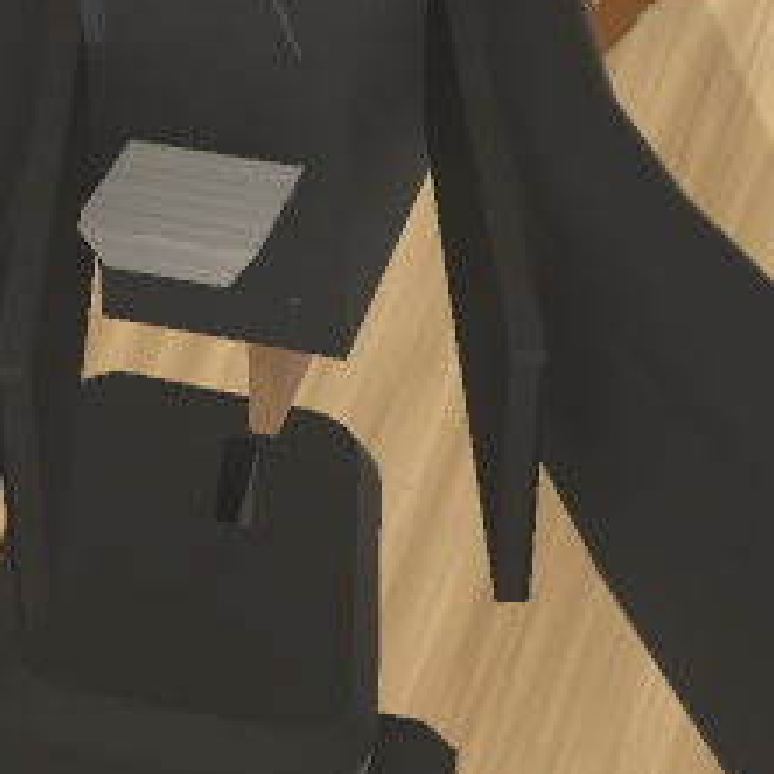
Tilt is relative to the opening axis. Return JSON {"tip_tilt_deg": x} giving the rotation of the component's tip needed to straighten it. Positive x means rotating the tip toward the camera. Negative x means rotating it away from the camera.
{"tip_tilt_deg": 7}
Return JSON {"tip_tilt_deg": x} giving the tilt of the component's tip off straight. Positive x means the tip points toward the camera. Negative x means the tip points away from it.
{"tip_tilt_deg": -7}
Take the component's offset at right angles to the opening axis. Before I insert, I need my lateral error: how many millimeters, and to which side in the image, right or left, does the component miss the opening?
1 mm, right
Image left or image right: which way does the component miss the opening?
Image right
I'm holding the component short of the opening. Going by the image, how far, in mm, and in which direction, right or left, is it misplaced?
1 mm, right
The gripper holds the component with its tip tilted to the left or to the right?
The tip is tilted to the right.
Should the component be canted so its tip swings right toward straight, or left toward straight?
Left
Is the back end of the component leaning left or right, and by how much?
Left, 12°
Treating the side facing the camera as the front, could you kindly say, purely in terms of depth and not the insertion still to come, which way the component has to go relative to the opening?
Toward the back
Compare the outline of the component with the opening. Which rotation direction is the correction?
Counterclockwise
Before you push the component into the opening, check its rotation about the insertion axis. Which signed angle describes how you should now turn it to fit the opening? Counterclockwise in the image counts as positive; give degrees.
+14°
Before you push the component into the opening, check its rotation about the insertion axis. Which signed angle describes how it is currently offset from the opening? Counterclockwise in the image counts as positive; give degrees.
-14°
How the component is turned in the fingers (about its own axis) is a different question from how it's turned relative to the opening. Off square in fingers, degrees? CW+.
+18°
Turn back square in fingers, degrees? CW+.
-18°
